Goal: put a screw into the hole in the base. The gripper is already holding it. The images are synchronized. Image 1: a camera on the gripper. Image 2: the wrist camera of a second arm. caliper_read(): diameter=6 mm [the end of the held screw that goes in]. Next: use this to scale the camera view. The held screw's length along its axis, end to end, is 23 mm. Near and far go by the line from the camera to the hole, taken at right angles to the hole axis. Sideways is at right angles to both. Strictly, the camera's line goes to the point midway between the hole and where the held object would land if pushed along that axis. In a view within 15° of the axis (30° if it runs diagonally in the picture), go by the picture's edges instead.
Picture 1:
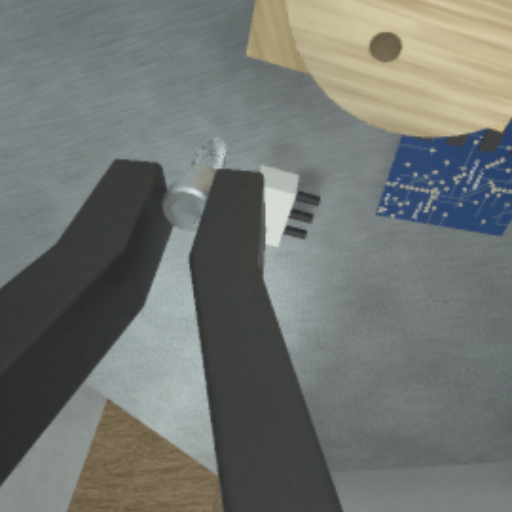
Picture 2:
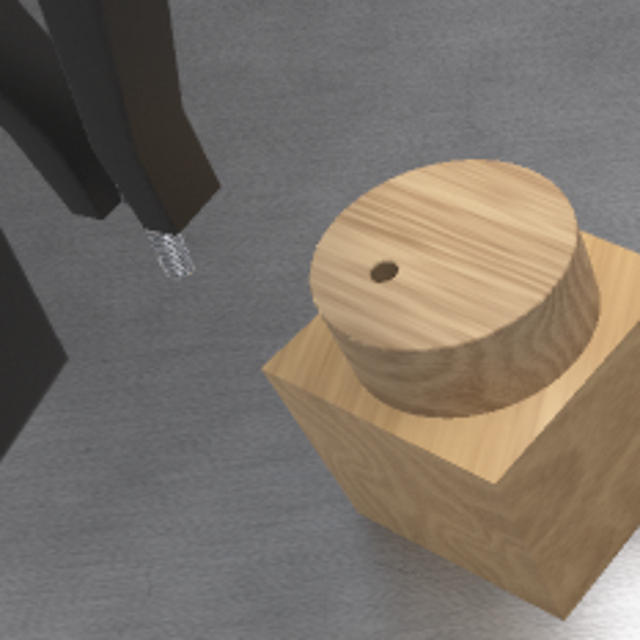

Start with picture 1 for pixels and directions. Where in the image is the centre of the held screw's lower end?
(215, 150)

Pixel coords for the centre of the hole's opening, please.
(385, 48)

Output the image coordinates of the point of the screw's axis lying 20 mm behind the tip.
(191, 202)

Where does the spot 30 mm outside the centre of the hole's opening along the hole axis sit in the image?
(387, 142)

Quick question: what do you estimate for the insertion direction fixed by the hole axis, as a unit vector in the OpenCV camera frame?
[0.05, -0.75, 0.65]

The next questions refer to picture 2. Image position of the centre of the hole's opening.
(383, 270)

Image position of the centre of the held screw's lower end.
(180, 271)

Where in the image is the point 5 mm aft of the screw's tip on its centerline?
(171, 251)

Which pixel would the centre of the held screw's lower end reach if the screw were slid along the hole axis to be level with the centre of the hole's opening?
(205, 307)

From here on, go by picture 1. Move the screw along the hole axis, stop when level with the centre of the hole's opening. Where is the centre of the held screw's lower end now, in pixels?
(225, 118)

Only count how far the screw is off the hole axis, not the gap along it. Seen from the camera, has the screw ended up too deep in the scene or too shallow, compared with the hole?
Too deep

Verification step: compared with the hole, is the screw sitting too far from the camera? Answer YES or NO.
YES

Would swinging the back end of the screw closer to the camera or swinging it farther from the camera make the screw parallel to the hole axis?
Farther

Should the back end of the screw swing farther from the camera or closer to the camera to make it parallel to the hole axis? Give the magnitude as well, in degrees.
Farther, 11 degrees

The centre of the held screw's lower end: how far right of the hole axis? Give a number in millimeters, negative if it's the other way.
-30.0
